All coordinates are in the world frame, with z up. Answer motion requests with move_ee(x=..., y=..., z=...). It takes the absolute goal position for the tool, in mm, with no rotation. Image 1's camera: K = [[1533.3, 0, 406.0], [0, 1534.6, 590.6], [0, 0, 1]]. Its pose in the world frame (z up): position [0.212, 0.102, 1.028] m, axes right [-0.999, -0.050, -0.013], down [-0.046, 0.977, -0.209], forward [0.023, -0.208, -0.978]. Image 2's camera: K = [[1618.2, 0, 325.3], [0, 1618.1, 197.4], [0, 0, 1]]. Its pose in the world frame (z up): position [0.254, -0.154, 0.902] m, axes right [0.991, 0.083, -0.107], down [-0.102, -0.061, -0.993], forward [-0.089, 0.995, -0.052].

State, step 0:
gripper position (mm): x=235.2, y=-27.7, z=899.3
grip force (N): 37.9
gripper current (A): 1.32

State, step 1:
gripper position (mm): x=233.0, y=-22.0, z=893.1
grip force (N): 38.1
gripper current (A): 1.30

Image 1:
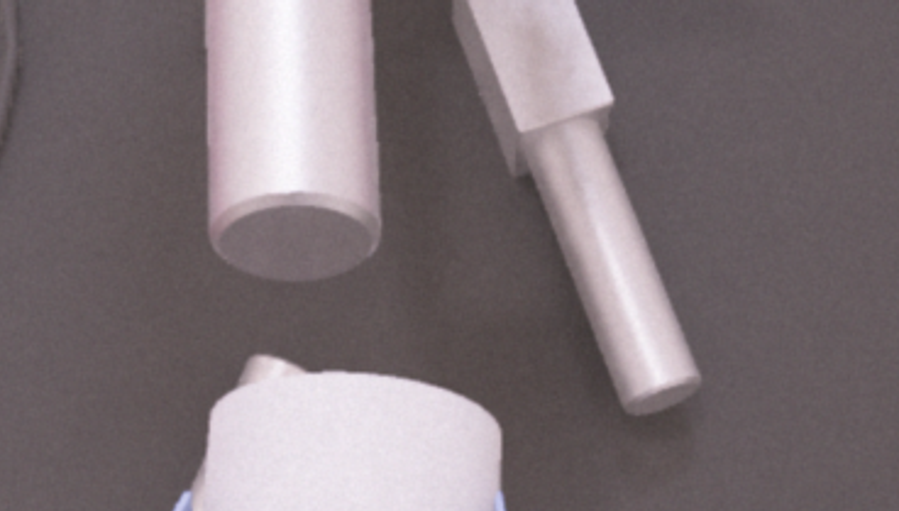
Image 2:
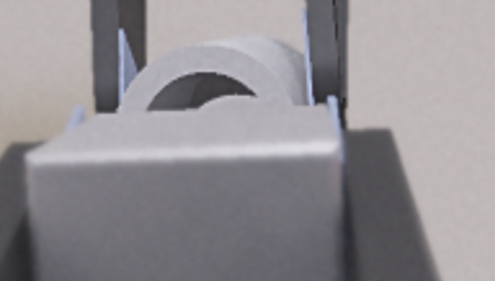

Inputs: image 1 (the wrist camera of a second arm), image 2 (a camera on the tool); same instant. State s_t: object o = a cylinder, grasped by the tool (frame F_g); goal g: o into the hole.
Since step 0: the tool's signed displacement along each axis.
x=-2.2, y=5.7, z=-6.2
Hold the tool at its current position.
move_ee(x=233.0, y=-22.0, z=893.1)
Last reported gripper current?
1.30 A
